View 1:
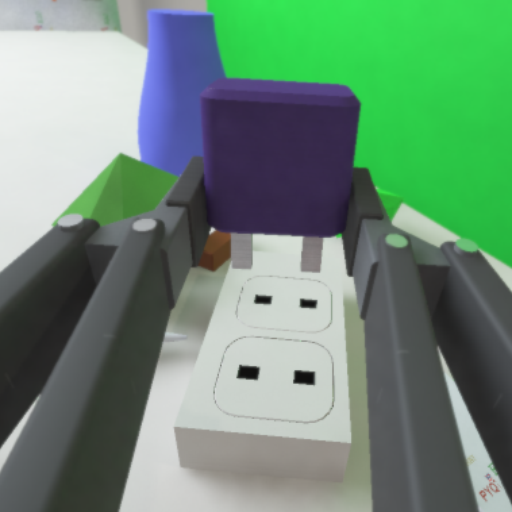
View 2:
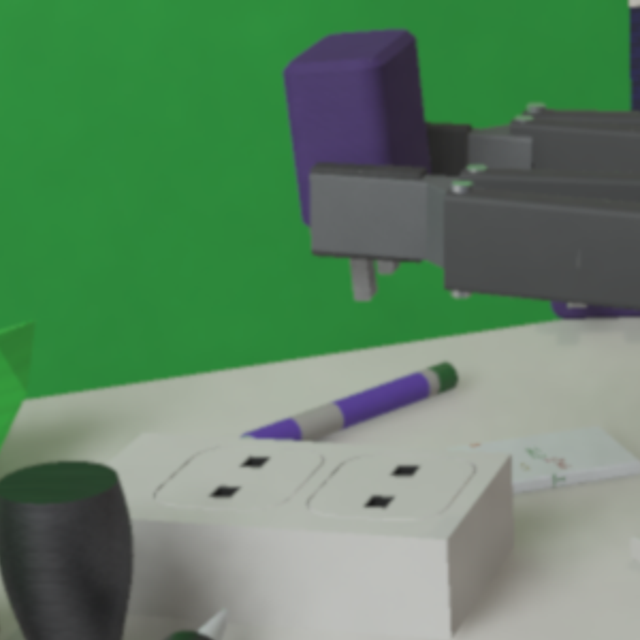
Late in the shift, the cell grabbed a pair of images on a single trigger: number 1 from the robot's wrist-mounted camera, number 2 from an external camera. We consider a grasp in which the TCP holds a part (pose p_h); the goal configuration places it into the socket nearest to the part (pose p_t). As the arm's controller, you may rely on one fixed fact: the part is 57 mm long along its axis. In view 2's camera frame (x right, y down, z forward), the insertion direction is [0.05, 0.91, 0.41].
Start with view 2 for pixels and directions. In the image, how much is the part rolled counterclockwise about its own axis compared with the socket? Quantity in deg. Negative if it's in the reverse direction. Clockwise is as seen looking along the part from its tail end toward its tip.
2.8
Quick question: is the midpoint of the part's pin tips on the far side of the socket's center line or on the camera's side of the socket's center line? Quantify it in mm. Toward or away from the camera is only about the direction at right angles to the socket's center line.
1.7 mm to the camera's side
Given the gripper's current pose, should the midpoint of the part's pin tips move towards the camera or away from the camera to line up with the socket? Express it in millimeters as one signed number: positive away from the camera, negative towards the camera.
1.7
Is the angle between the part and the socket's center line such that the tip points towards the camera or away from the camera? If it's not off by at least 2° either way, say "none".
none
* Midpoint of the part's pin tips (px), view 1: [276, 268]
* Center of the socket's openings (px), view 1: [276, 374]
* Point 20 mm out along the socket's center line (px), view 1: [278, 339]
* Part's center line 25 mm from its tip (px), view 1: [278, 198]
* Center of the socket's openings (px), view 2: [392, 486]
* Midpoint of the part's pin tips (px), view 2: [378, 283]
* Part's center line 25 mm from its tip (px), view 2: [365, 181]
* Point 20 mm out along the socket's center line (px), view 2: [388, 410]
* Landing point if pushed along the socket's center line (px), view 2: [389, 488]
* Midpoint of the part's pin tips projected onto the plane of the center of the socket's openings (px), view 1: [271, 374]
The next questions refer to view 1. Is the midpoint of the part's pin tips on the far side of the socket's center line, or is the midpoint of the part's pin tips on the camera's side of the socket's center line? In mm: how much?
0.3 mm to the far side
